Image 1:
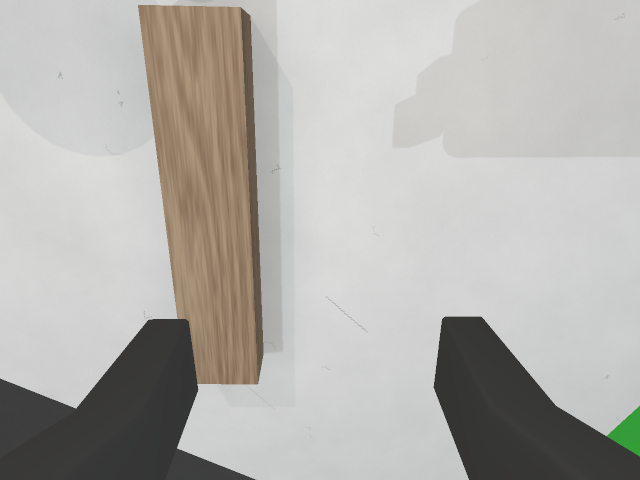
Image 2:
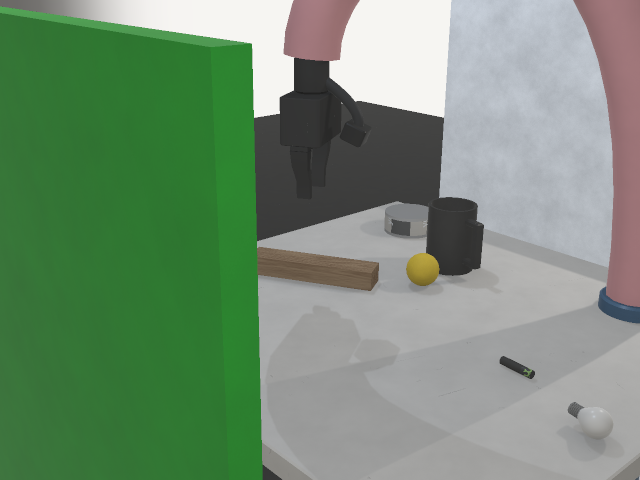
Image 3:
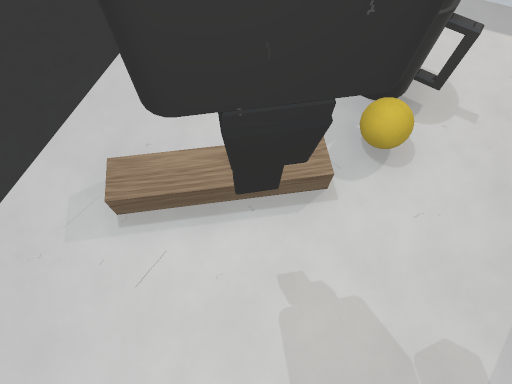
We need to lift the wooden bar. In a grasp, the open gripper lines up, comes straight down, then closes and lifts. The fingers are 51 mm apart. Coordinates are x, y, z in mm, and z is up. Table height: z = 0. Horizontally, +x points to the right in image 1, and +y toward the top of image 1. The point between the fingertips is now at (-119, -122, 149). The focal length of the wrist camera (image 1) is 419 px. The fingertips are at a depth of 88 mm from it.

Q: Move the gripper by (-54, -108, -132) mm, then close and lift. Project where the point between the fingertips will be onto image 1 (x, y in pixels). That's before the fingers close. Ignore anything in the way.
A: (225, 367)

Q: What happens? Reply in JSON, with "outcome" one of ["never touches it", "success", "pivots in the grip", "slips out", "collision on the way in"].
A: {"outcome": "success"}

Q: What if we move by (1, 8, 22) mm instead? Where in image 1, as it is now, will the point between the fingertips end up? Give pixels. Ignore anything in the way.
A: (319, 402)

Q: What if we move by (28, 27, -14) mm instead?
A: (442, 210)

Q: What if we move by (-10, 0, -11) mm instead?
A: (273, 327)

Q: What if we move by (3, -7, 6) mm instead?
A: (331, 403)

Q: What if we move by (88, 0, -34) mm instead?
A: (620, 278)
